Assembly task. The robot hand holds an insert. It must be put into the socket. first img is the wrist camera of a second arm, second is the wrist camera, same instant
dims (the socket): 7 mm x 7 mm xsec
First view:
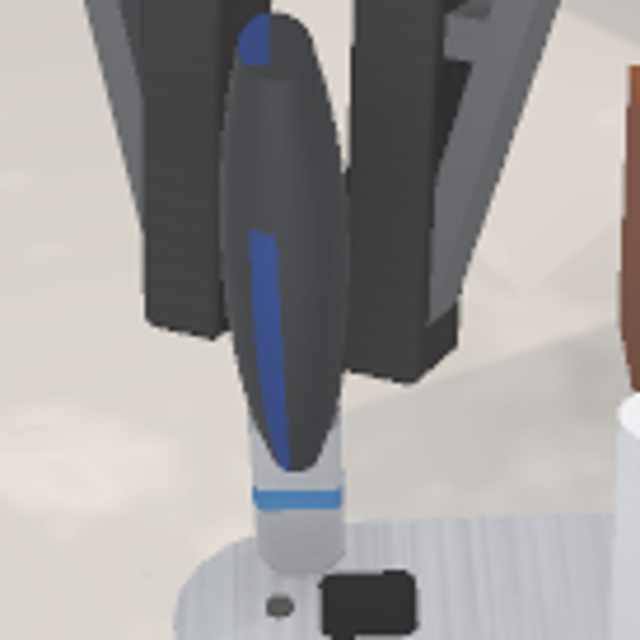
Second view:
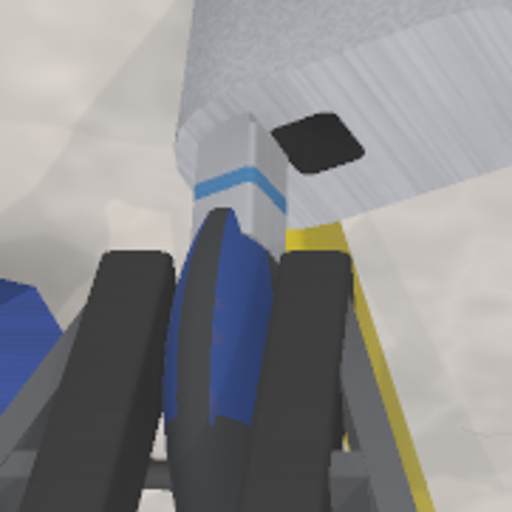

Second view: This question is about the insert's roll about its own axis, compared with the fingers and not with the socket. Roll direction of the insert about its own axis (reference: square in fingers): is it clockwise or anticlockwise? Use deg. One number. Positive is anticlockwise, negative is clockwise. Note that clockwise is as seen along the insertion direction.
+25

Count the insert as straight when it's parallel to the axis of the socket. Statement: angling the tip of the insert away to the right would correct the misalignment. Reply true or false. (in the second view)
true

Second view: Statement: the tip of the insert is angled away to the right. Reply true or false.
false

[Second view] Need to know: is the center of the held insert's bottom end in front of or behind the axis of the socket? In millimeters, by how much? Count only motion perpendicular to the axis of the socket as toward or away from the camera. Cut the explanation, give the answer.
1.4 mm in front

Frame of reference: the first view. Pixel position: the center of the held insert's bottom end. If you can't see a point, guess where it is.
(302,559)

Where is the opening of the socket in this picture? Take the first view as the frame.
(368,604)

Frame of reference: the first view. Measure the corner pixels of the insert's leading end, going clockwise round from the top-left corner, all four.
(278,543), (325,542), (326,575), (278,576)

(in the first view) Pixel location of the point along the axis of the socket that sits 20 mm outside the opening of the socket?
(354,377)

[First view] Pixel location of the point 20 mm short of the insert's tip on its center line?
(290,337)

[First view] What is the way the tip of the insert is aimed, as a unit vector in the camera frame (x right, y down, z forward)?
[-0.07, 0.65, 0.76]

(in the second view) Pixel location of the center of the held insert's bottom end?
(244,128)

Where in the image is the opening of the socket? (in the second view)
(317,144)

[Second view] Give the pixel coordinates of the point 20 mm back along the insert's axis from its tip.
(235,315)

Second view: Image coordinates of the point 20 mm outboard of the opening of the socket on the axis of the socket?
(306,327)

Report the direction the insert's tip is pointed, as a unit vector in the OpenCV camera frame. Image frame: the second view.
[-0.06, -0.81, 0.58]

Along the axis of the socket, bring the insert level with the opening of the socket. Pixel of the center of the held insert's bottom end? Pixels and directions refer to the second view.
(244,126)

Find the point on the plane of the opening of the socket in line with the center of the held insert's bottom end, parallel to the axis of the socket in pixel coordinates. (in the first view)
(302,561)
